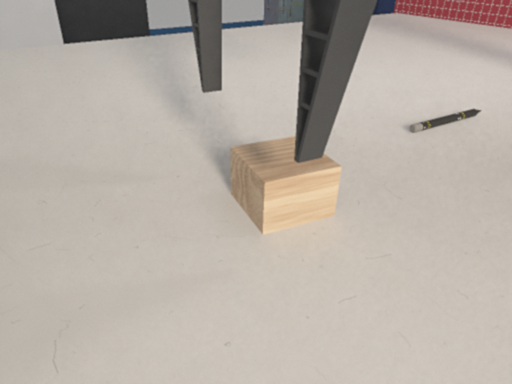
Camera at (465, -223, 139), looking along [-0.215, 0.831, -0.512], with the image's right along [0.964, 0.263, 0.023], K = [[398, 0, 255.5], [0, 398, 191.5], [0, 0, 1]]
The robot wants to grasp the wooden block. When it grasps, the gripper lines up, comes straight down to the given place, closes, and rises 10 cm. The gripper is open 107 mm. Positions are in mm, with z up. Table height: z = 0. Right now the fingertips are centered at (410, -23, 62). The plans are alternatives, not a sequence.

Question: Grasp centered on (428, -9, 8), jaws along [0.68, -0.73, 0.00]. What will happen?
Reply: It's held firmly, and lifts cleanly.

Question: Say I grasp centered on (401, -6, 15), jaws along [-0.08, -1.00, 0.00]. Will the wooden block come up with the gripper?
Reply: No

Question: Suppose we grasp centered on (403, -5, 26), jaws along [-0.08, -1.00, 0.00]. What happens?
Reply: It slips out as the fingers close.

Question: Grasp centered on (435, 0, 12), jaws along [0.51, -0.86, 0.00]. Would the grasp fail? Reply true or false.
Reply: false

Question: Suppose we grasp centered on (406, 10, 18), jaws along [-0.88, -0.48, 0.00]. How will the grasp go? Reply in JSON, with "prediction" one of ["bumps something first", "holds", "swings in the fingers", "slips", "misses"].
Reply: {"prediction": "slips"}

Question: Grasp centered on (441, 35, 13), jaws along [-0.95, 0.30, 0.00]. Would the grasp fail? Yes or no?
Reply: Yes

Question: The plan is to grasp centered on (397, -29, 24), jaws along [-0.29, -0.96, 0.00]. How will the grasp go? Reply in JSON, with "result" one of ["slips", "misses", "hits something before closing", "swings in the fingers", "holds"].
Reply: {"result": "slips"}

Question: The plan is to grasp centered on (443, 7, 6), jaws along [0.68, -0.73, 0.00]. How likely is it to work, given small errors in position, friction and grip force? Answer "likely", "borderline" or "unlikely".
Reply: likely

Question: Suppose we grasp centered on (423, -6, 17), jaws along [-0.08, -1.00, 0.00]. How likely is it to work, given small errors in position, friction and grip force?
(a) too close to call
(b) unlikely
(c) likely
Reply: c

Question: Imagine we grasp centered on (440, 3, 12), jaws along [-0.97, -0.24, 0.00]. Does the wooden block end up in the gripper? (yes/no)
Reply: yes

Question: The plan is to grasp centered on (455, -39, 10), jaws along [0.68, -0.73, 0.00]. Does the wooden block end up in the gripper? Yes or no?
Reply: No

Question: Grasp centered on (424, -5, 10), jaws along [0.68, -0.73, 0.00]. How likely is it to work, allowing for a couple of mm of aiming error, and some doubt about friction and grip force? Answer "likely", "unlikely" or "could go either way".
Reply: likely
